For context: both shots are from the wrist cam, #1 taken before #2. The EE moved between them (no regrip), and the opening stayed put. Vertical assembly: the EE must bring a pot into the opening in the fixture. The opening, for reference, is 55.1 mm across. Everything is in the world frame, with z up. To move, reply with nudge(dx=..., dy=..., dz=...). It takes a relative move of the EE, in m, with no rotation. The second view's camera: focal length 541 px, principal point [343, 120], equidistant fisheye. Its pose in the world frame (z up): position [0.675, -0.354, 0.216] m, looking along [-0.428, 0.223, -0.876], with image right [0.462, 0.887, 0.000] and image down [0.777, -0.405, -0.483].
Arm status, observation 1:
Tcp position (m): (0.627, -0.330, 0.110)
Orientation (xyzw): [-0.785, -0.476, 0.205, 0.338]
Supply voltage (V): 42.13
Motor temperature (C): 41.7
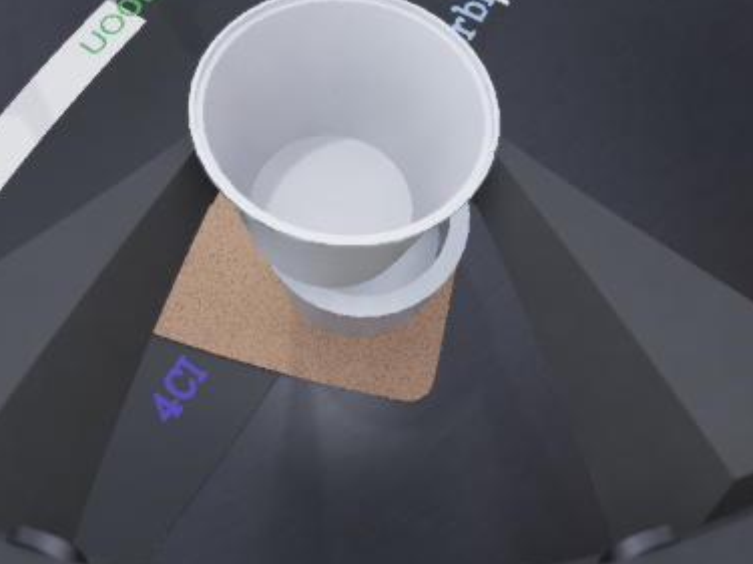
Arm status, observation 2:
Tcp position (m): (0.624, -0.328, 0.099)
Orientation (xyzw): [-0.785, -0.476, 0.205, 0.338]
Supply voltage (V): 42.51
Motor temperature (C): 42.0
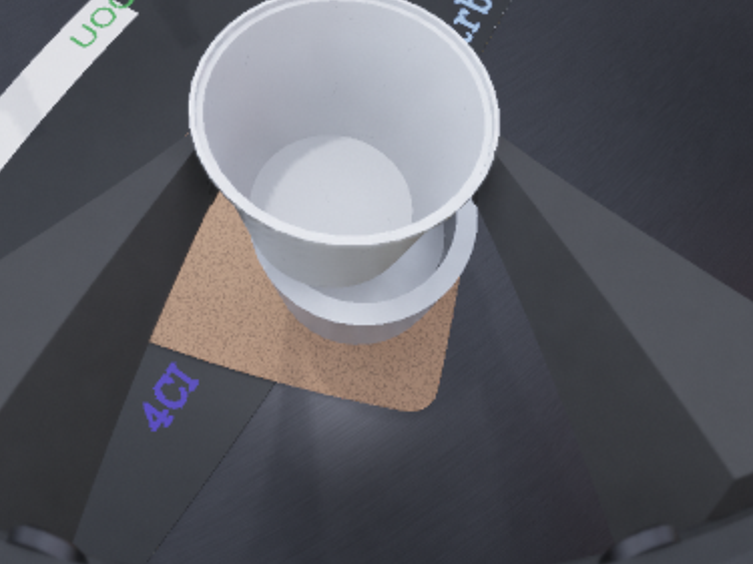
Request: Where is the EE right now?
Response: (0.624, -0.328, 0.099)
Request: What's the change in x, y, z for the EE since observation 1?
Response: (-0.003, 0.002, -0.011)
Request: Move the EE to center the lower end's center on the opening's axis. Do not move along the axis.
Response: nudge(dx=0.005, dy=0.008, dz=0.000)
